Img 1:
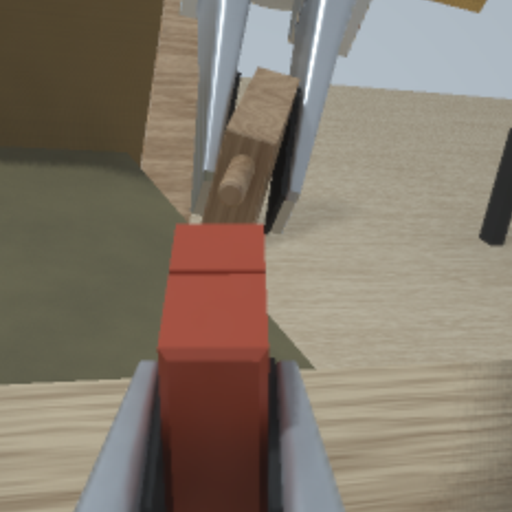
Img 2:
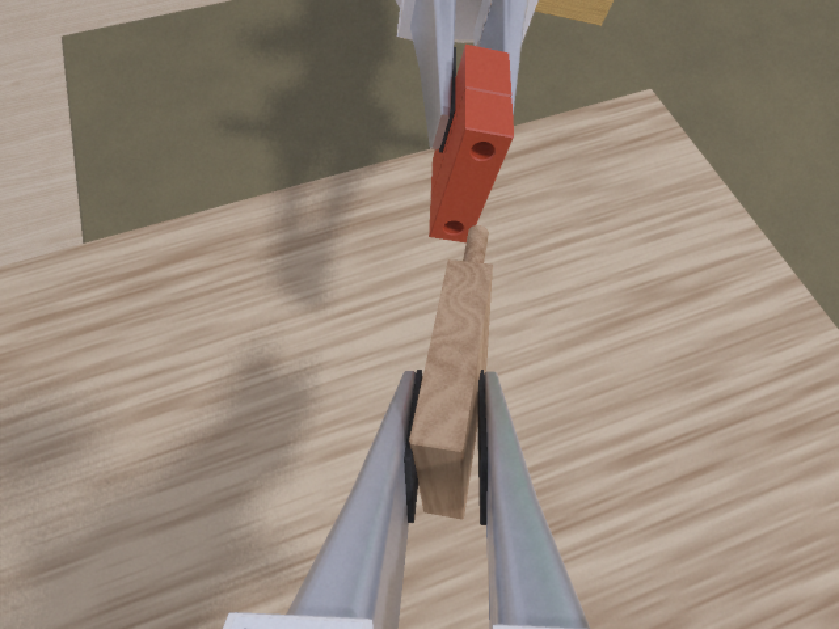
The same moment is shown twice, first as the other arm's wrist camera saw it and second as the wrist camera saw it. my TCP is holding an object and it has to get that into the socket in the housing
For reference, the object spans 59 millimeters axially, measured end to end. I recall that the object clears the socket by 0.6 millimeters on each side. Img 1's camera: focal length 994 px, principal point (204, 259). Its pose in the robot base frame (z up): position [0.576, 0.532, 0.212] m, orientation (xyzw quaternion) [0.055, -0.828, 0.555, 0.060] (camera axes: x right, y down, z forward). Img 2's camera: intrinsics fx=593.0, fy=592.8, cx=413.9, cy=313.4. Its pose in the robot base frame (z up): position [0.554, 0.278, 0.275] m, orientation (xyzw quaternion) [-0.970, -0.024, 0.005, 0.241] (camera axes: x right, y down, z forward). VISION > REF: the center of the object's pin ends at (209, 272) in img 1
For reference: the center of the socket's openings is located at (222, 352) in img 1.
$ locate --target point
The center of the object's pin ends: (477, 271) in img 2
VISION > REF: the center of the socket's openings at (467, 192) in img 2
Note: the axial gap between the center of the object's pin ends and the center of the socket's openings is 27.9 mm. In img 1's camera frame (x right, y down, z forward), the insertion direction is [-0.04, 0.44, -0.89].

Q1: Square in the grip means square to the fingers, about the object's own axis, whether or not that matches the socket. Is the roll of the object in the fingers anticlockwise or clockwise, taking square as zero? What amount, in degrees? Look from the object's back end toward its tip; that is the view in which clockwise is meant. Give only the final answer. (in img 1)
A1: 0°
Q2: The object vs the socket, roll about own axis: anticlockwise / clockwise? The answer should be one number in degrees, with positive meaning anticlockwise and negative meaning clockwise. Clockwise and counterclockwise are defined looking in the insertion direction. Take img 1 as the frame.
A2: 15
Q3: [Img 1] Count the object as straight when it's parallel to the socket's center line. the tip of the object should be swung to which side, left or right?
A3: right
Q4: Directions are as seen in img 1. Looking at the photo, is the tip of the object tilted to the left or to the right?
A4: To the left.
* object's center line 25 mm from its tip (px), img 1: (231, 217)
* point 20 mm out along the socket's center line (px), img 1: (224, 292)
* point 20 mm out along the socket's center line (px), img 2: (466, 247)
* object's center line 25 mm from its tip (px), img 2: (463, 351)
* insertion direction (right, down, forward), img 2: [0.05, -0.85, 0.53]
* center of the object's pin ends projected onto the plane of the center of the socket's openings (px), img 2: (477, 194)
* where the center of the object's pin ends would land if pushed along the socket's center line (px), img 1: (203, 351)
